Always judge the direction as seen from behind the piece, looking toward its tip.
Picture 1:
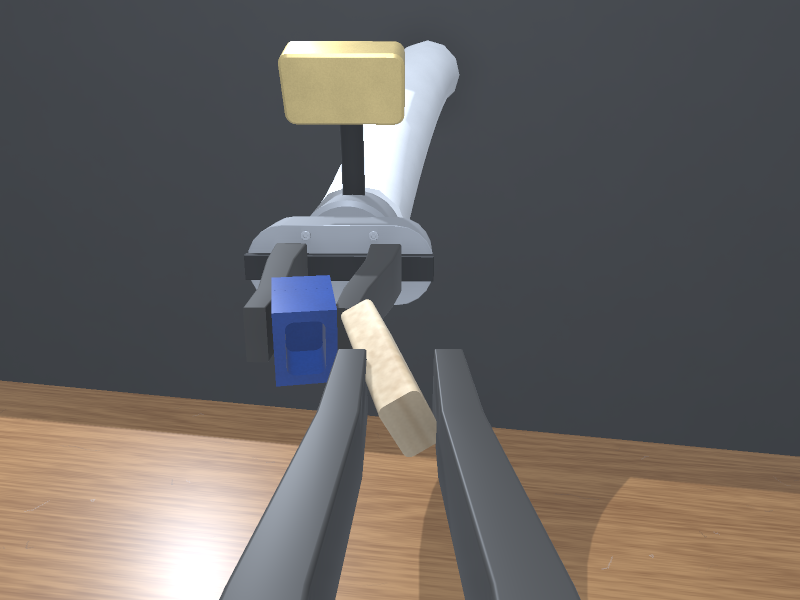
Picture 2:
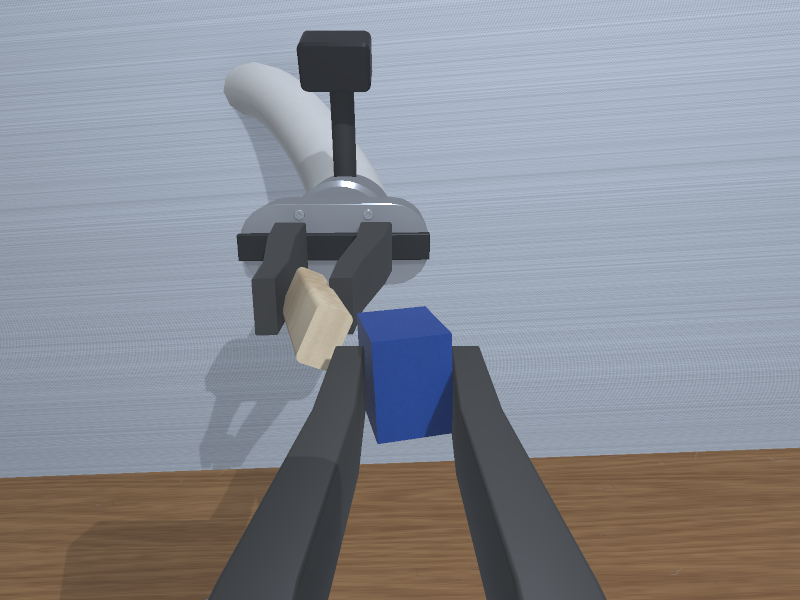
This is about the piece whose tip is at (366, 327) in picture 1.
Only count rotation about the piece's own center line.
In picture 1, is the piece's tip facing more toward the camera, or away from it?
Away

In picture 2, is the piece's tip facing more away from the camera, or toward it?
Toward

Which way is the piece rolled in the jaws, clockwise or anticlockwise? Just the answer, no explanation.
Anticlockwise

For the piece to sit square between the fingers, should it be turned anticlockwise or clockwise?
Clockwise
